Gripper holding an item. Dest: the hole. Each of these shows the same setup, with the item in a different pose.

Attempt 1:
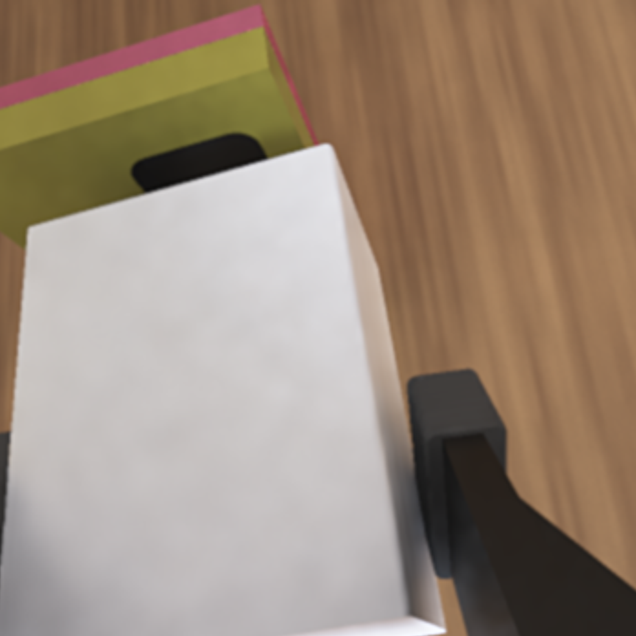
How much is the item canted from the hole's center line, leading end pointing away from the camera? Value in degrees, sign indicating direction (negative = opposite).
3
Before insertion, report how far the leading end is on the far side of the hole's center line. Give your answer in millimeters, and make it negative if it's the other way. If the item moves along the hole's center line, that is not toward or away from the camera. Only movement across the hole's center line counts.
0
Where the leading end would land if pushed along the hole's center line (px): x=214, y=188
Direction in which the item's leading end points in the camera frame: [-0.13, -0.93, 0.35]
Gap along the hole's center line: 7 mm

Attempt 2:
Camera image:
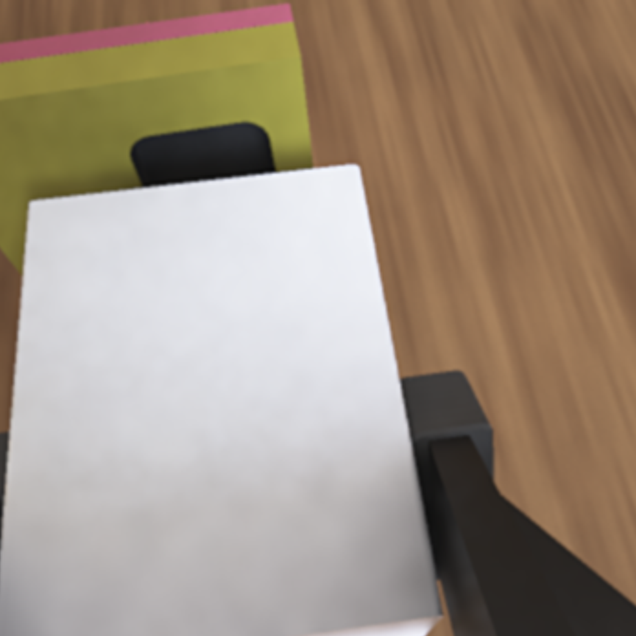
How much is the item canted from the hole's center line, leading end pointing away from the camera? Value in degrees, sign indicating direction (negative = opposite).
-4
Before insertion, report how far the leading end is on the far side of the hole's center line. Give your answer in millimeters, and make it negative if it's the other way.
3
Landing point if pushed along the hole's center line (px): x=213, y=197
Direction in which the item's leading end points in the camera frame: [-0.13, -0.93, 0.35]
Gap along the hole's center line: 6 mm
